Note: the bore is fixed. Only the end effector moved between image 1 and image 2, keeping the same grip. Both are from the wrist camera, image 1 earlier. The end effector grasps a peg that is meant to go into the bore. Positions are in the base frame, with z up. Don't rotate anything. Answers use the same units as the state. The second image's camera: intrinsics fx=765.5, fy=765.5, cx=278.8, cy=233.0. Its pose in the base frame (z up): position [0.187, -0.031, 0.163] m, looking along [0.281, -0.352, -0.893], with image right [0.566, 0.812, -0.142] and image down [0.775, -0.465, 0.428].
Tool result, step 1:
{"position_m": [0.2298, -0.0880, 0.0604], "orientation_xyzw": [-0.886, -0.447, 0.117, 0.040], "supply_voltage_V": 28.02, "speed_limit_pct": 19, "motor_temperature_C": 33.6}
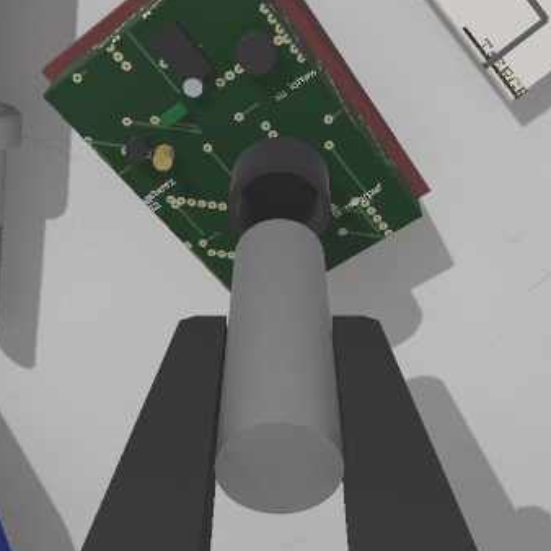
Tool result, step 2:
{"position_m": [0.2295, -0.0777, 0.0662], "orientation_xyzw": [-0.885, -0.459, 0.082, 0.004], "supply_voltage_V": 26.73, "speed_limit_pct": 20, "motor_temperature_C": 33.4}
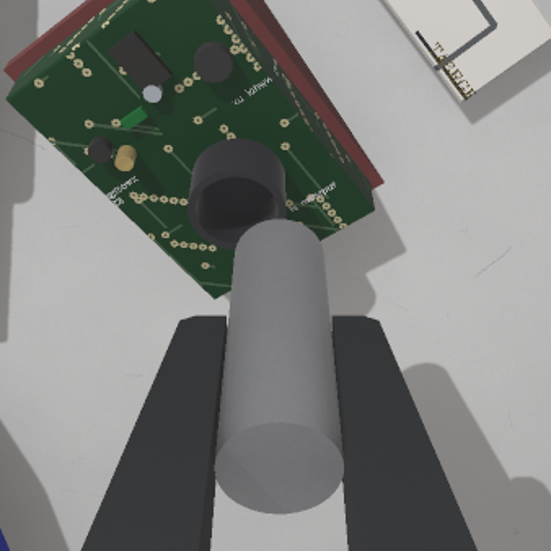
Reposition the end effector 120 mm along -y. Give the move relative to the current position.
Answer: [0.0000, -0.1200, 0.0000]

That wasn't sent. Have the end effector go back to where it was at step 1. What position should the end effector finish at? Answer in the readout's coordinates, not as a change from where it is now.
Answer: [0.2298, -0.0880, 0.0604]
